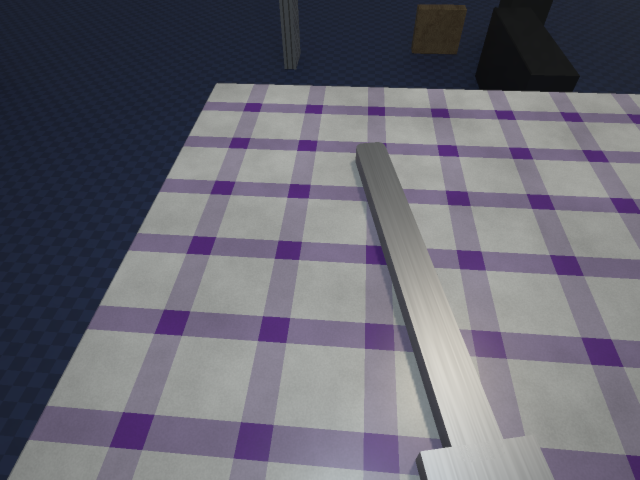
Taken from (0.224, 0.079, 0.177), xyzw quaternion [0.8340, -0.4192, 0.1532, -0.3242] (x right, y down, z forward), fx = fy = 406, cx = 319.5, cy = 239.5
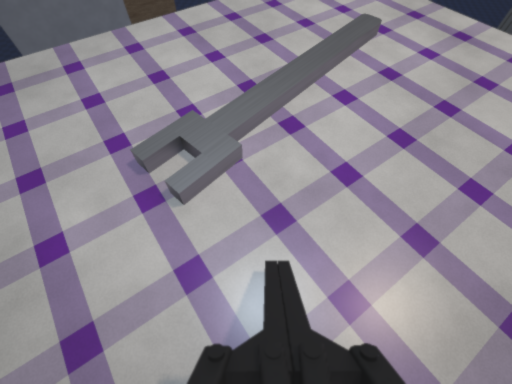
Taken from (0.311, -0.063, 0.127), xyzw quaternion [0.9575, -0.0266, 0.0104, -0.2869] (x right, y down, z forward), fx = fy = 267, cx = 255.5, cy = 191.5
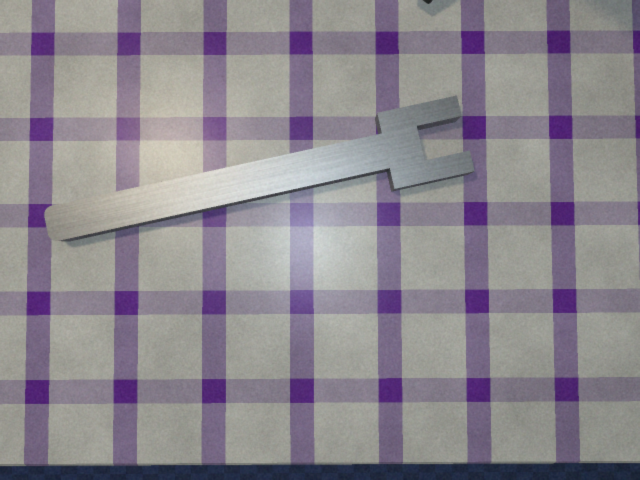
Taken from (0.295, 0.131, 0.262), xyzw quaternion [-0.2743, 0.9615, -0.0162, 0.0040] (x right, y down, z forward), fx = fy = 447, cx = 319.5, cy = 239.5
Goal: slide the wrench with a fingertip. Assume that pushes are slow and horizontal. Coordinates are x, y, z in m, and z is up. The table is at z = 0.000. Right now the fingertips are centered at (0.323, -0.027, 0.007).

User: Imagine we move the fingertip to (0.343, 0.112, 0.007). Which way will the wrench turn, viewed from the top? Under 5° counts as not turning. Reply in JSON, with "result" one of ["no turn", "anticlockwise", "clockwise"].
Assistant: {"result": "no turn"}

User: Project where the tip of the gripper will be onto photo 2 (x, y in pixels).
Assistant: (284, 81)

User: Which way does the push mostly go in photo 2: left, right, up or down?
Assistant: up

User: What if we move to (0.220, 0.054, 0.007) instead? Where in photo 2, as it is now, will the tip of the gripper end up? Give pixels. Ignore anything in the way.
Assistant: (92, 146)

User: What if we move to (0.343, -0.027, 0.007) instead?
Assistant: (319, 267)
